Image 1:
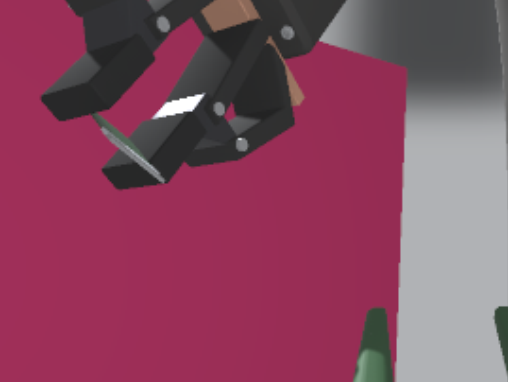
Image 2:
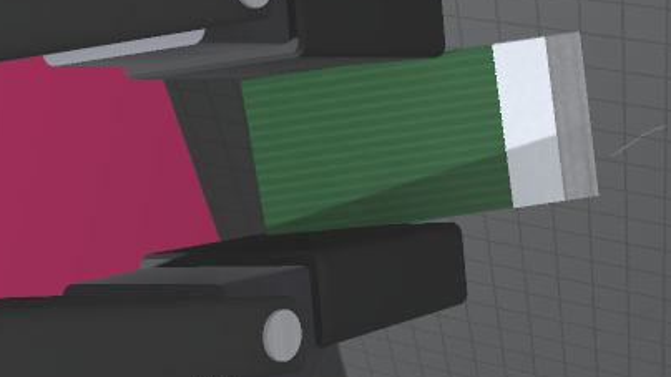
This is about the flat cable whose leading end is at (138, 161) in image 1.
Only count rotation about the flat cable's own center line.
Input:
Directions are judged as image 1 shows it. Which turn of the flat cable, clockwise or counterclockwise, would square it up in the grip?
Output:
Clockwise
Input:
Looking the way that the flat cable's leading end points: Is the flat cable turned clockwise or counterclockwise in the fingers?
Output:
Clockwise
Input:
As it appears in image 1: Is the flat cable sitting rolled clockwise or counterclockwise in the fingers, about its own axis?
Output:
Counterclockwise
